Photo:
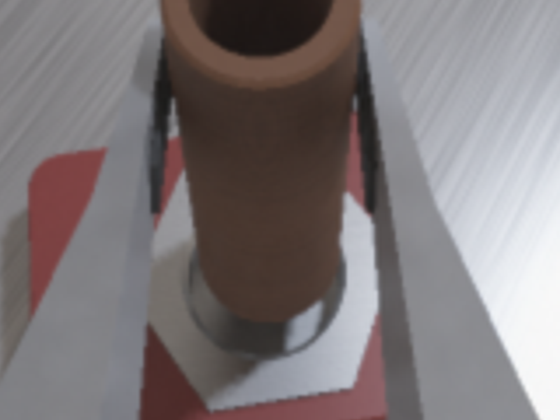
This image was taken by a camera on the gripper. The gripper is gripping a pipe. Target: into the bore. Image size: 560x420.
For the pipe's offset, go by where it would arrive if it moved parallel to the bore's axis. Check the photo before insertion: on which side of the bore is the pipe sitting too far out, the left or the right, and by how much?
The right, 1.2 mm

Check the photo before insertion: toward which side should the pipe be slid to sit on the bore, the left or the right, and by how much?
The left, 1.2 mm

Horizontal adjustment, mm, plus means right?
-1.2 mm
